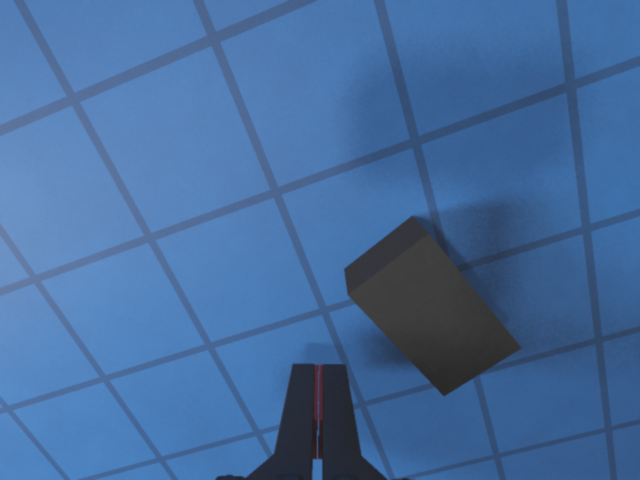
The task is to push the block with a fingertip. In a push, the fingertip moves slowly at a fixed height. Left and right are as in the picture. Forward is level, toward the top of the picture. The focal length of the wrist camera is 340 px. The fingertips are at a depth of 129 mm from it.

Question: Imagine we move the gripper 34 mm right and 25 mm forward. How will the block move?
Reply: It slides along with almost no turn.
